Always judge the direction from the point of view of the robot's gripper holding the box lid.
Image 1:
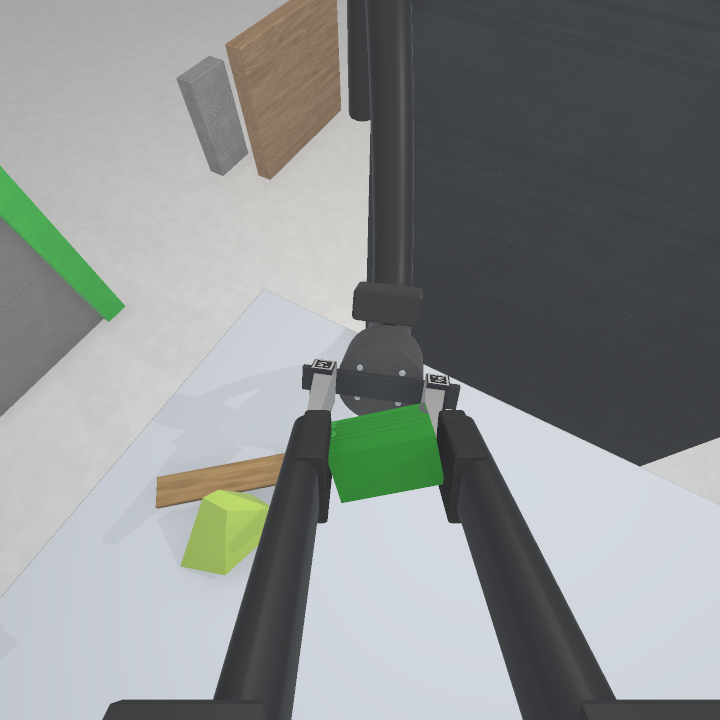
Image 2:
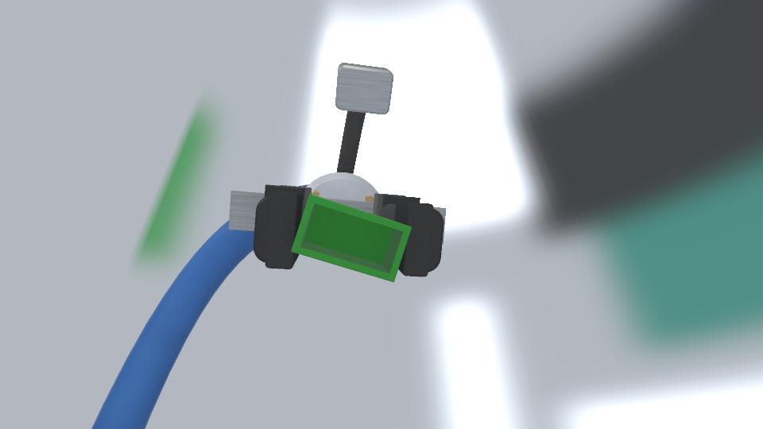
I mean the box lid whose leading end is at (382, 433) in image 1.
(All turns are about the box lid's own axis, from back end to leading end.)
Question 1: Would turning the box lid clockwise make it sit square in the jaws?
Yes

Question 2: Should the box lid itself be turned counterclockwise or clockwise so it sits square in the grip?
Clockwise
